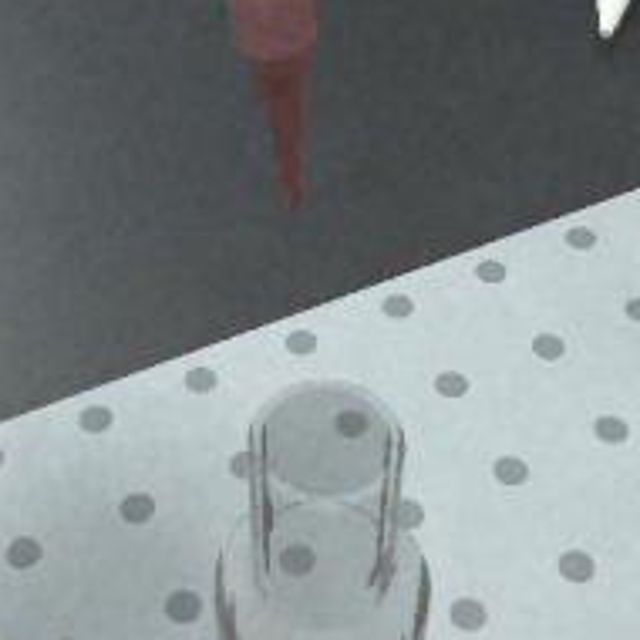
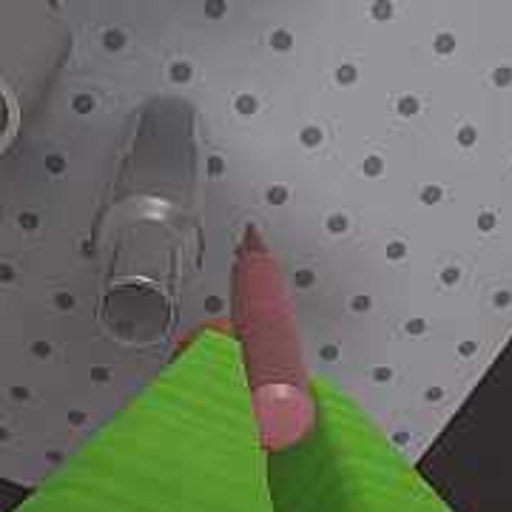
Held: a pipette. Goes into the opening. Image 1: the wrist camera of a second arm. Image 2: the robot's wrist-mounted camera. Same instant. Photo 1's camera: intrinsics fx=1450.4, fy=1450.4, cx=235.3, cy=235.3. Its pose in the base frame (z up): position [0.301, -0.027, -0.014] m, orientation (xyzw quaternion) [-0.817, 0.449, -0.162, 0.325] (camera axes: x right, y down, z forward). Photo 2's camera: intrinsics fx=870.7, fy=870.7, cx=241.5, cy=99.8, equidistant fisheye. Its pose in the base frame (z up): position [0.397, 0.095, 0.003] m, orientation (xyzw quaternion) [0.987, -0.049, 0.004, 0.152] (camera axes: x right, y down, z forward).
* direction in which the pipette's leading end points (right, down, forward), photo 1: [0.11, 0.73, 0.67]
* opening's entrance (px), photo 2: x=135, y=314
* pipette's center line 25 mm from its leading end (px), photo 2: x=257, y=283
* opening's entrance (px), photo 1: x=326, y=440
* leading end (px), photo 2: x=250, y=226
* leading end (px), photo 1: x=294, y=207
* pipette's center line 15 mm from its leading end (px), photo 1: x=281, y=99
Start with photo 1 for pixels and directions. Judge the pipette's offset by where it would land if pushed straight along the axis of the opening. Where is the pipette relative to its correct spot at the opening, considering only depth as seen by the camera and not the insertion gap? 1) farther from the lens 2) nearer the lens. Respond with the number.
1
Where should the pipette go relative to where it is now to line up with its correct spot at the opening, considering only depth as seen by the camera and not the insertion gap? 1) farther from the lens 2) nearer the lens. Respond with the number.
2
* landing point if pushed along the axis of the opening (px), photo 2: x=249, y=217
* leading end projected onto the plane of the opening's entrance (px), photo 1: x=294, y=230
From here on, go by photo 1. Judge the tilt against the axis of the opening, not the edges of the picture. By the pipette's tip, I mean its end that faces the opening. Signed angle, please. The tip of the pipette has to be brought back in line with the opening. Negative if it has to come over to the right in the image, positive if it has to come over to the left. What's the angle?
5.0°
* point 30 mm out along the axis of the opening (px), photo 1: x=332, y=235
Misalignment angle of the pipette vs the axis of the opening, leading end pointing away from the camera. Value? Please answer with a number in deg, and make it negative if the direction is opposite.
-4.5
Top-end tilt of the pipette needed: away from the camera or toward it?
The top end needs tilting 4.5° toward the camera.
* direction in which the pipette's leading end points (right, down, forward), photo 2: [-0.03, -0.19, 0.98]
